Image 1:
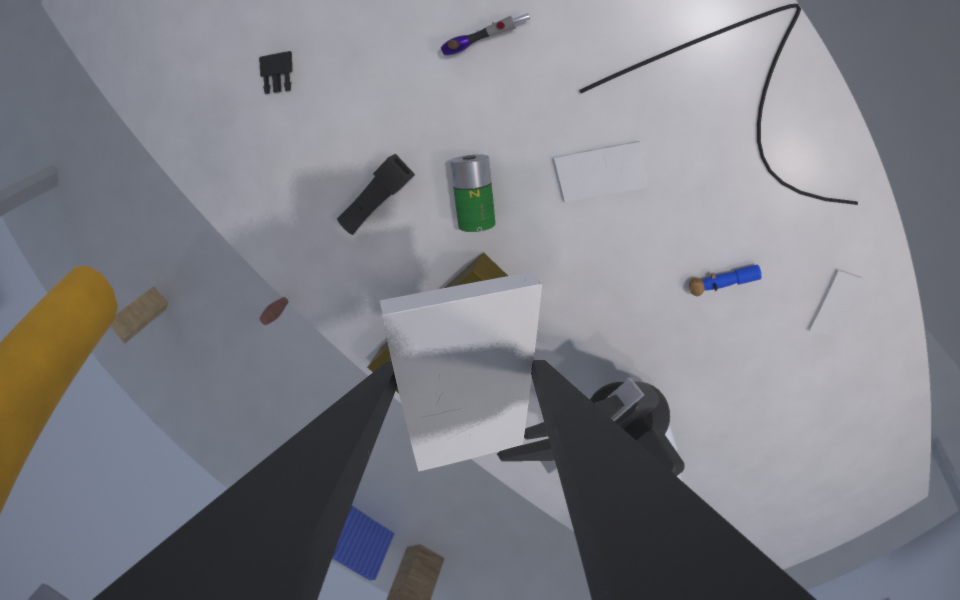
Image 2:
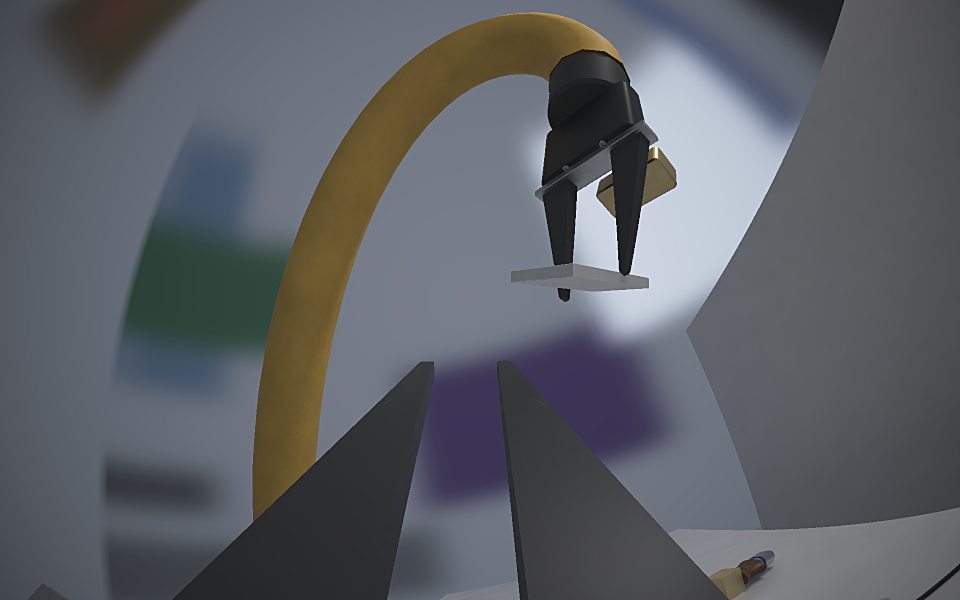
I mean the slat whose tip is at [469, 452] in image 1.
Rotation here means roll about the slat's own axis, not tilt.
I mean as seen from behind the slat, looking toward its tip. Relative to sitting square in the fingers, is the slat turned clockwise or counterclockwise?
counterclockwise
